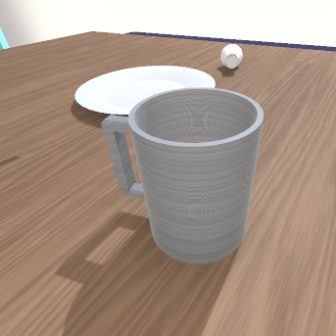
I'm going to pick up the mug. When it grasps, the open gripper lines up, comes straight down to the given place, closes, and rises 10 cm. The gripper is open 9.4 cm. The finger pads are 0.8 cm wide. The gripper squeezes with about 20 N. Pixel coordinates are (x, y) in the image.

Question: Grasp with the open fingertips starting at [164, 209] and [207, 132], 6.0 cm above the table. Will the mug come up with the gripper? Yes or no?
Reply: Yes
